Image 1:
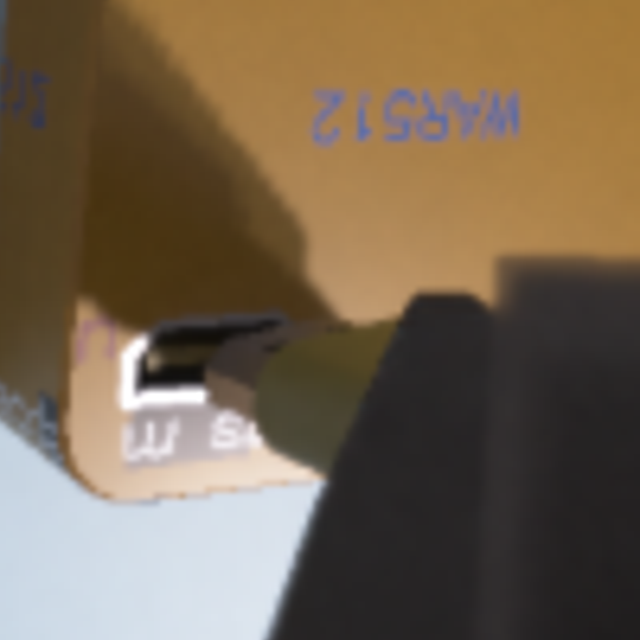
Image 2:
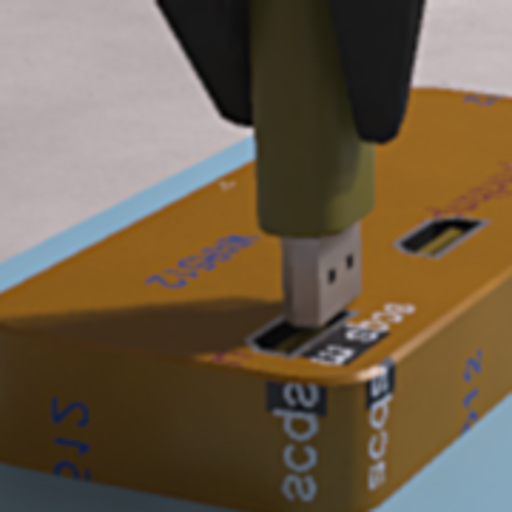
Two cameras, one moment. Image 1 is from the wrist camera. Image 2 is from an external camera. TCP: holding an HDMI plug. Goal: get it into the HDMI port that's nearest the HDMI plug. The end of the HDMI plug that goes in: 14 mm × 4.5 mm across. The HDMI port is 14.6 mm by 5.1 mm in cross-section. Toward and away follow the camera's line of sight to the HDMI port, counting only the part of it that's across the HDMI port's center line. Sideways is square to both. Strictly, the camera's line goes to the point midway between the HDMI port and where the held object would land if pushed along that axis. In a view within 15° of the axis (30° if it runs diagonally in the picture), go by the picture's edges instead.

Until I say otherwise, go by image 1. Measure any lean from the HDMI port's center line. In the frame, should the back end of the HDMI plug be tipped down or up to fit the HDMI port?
down
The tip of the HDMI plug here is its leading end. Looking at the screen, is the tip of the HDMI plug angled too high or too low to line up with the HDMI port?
Too low
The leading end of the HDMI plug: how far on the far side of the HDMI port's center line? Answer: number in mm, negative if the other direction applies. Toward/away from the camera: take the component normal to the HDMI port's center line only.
4
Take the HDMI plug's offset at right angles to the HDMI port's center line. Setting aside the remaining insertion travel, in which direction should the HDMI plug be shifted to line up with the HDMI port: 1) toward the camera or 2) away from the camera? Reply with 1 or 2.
1
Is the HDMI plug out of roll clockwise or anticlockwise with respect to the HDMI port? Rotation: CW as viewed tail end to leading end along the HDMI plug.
Anticlockwise
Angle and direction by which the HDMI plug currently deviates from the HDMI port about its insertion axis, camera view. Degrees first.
7° counterclockwise
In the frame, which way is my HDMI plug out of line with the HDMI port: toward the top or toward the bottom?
top
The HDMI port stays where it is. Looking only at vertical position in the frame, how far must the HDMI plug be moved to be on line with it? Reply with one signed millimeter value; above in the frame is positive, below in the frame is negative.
-3 mm
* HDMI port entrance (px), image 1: [218, 356]
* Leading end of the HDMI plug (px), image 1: [279, 353]
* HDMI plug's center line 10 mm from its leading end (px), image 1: [356, 386]
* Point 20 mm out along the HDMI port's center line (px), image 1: [363, 446]
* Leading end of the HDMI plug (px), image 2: [320, 310]
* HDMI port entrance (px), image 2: [297, 329]
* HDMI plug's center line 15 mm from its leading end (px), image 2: [315, 158]
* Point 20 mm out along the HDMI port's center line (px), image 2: [301, 126]
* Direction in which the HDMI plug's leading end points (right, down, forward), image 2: [0.02, 0.91, 0.41]
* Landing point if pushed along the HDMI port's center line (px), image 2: [320, 315]
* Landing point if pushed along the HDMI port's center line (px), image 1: [276, 351]
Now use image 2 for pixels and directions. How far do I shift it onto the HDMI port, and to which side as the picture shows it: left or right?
2 mm to the left
